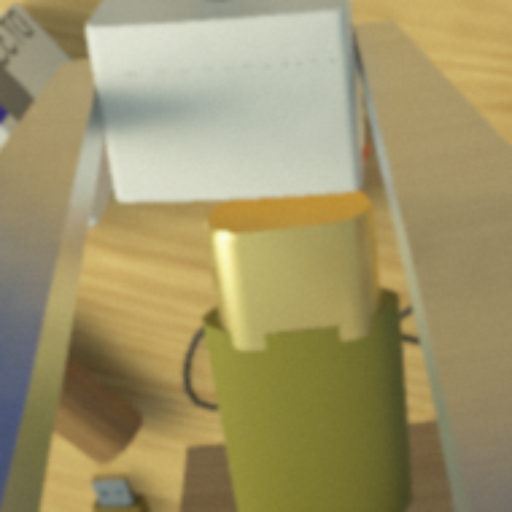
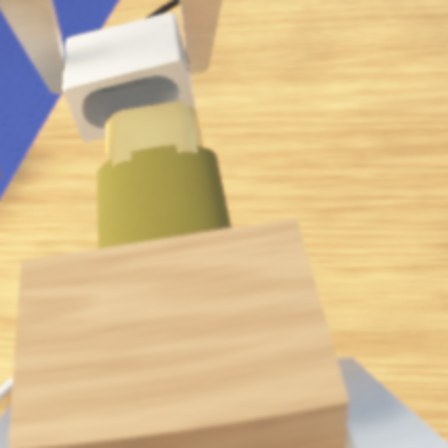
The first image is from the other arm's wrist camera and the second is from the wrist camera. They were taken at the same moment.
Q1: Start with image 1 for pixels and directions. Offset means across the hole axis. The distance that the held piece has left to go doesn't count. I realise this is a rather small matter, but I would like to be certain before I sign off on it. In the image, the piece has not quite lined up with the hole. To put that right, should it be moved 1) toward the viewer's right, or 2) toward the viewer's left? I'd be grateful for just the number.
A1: 2
